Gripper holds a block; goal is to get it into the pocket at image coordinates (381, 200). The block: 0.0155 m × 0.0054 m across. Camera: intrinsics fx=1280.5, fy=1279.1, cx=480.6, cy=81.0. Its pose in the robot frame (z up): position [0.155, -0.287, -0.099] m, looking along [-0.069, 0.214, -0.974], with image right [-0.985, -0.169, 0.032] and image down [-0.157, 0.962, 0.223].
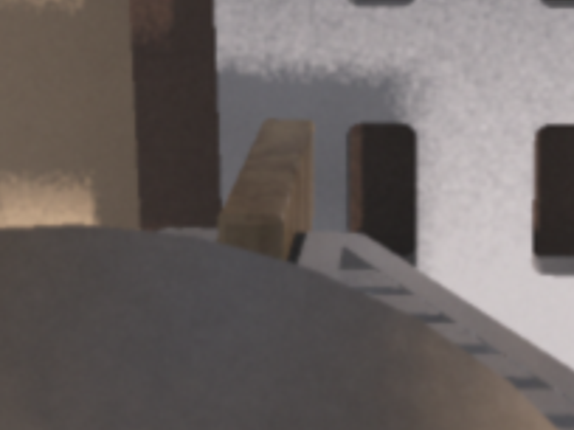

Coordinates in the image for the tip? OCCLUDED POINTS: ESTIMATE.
(288, 186)
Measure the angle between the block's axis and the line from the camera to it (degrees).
20°
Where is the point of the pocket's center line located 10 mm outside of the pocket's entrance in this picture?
(377, 230)
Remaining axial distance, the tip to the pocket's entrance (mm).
4.7 mm
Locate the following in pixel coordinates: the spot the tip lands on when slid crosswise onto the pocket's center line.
(380, 214)
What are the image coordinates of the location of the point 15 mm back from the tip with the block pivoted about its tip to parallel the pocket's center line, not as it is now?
(270, 233)
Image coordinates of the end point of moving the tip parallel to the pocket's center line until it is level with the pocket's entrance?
(293, 173)
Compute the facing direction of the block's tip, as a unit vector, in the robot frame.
[0.01, -0.02, -1.00]
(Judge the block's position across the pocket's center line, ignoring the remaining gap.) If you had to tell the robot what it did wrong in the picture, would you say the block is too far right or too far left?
I'd say it's too far left.
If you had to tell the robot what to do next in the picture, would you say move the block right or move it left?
I'd say move it right.
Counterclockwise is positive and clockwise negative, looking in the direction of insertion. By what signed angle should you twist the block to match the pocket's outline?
+2°
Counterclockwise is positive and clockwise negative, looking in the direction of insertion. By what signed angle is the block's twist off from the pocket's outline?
-2°
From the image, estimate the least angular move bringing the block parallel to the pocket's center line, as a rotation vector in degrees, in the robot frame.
[1, 1, 0]
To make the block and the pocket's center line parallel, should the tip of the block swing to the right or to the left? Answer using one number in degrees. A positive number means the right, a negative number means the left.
1
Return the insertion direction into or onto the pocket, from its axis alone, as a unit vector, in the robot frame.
[0.00, 0.00, -1.00]
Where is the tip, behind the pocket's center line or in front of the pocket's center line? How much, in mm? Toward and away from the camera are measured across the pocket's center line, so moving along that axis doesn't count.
In front, 0.6 mm
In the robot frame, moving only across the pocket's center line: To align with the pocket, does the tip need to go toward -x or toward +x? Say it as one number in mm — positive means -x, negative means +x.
10.2
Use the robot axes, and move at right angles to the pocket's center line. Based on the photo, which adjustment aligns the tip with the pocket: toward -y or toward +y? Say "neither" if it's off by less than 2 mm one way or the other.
neither
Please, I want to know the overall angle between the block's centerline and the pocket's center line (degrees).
1°
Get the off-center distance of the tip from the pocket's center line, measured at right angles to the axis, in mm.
10.3 mm
